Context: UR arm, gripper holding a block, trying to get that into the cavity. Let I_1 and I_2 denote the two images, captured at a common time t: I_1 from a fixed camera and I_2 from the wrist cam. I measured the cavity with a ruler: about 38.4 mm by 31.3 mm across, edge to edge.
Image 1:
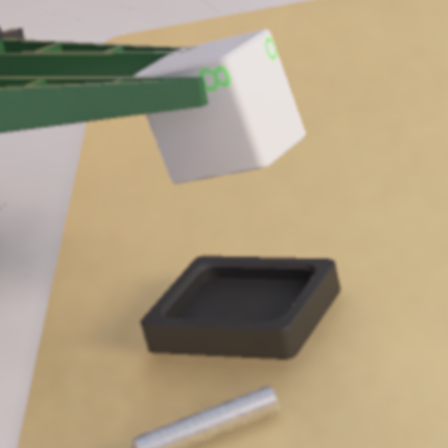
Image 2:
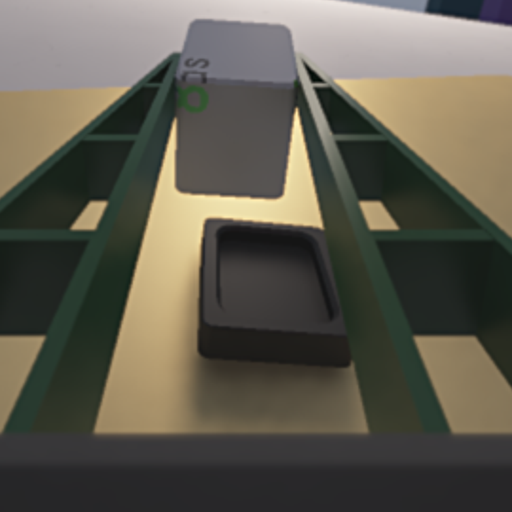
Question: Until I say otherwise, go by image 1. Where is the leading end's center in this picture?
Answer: [239, 160]

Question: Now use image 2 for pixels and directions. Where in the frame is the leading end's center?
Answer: [231, 156]

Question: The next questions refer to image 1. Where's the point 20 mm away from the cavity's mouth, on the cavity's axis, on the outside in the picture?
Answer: [224, 231]

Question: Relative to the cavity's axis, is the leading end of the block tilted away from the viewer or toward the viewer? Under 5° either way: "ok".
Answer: Toward

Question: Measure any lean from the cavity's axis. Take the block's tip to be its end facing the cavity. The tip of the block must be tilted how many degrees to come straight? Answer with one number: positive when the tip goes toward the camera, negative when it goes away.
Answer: -10°

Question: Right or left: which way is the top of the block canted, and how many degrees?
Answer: Left, 7 degrees

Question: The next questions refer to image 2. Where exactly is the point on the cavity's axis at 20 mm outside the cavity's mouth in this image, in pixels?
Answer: [283, 209]

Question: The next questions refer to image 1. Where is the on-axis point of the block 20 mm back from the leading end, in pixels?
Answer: [216, 97]

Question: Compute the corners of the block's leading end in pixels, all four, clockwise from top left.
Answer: [172, 185], [215, 153], [305, 135], [265, 168]

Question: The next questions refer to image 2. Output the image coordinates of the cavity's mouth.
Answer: [272, 267]

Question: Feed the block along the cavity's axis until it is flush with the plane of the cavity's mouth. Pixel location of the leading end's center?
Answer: [215, 261]

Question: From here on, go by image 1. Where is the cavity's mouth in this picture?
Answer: [239, 290]

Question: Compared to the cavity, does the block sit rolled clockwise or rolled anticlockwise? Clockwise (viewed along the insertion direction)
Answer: Clockwise

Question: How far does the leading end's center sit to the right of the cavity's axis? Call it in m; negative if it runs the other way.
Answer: 0.0092

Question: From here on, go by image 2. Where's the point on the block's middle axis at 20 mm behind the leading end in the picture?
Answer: [235, 94]

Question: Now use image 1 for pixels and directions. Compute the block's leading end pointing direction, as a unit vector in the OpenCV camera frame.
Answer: [0.30, 0.89, 0.36]

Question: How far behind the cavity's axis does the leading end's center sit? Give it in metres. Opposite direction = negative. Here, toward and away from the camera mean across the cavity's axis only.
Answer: 0.0146

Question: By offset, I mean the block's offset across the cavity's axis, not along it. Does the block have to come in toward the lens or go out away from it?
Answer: in

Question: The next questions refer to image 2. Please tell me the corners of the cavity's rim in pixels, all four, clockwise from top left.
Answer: [219, 225], [311, 234], [338, 320], [221, 311]

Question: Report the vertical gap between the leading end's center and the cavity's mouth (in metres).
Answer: 0.0347

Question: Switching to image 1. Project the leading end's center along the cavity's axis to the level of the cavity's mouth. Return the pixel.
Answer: [263, 261]
